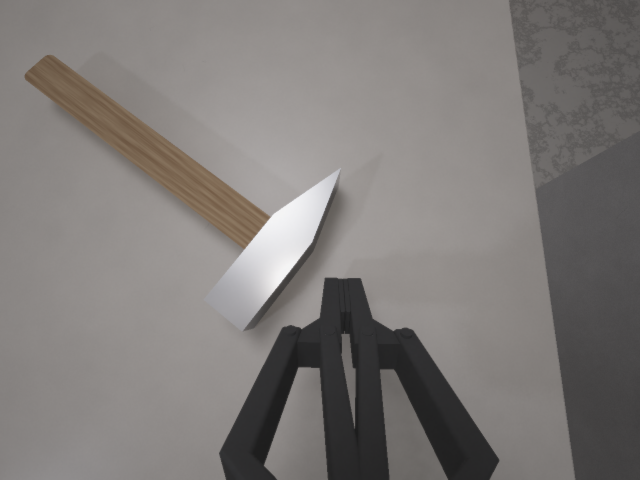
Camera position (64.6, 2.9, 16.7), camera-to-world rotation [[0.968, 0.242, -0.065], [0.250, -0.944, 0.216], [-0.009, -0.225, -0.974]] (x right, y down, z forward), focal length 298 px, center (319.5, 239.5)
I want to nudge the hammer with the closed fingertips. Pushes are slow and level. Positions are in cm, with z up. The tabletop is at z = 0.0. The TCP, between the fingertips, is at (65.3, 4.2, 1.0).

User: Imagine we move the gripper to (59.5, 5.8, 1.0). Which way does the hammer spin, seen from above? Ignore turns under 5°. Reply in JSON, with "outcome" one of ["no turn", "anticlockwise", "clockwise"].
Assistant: {"outcome": "no turn"}
